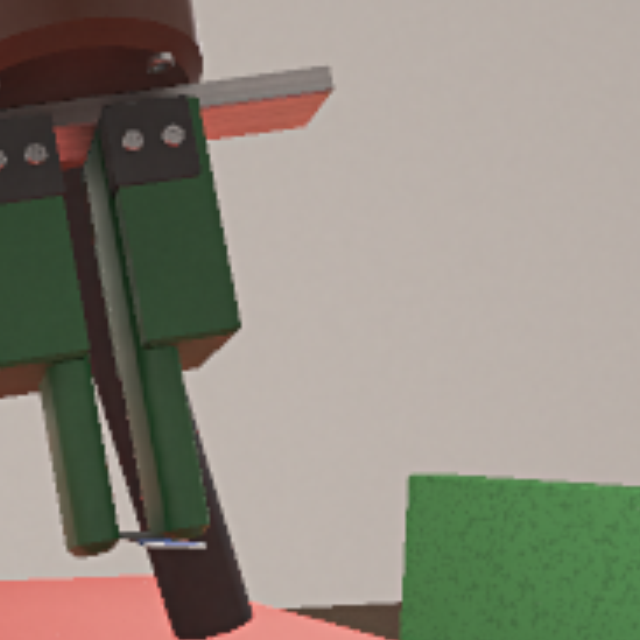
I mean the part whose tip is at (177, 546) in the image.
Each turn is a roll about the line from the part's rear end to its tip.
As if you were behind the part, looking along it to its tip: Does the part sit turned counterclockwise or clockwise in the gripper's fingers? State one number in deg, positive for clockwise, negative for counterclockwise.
-10

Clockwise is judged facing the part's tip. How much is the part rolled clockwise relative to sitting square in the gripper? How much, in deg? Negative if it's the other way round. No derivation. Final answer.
10
